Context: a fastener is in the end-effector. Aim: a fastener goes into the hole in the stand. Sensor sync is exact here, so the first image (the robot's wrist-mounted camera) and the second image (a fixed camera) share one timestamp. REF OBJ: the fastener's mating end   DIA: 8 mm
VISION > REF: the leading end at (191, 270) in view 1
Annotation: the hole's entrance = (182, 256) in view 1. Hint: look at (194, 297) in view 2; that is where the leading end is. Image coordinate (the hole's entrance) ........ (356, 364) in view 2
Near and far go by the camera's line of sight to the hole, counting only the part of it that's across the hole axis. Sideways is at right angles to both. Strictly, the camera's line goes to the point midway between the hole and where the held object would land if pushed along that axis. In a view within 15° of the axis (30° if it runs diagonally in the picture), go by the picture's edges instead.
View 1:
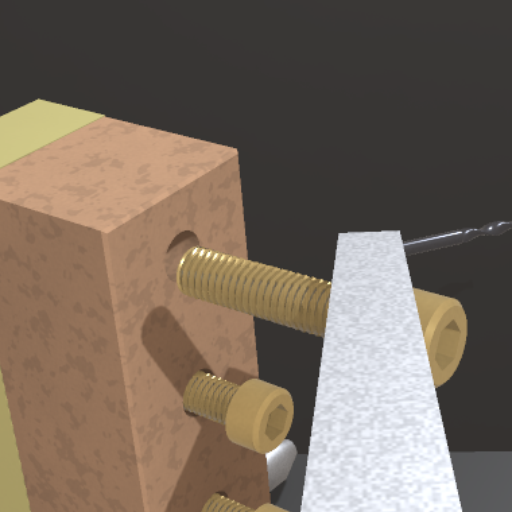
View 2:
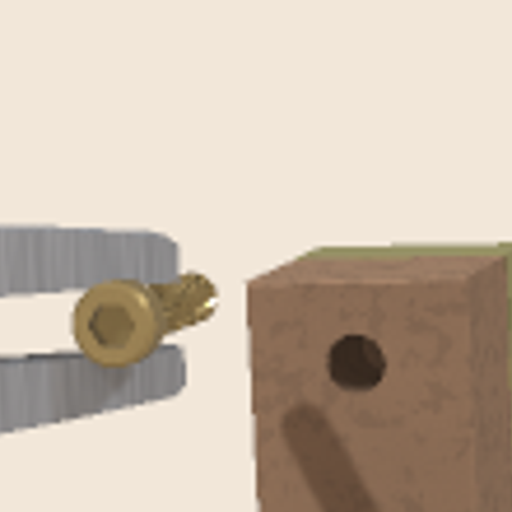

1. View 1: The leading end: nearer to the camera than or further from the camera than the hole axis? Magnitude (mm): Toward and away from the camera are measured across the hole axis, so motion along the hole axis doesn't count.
nearer, 24.3 mm
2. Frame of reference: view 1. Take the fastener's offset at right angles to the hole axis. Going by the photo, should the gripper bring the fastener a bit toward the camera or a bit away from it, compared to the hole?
A bit away from the camera, 24.3 mm.
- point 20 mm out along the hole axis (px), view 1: (272, 284)
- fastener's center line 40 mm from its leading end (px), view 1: (419, 336)
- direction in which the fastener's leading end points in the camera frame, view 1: [-0.83, -0.19, 0.52]
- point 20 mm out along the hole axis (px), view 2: (327, 381)
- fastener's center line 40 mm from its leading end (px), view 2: (120, 322)
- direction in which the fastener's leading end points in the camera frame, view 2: [0.18, -0.17, 0.97]
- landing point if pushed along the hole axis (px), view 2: (228, 282)
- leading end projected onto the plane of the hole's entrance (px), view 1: (92, 238)
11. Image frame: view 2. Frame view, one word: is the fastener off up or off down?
up
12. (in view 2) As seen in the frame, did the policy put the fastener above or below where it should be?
Above
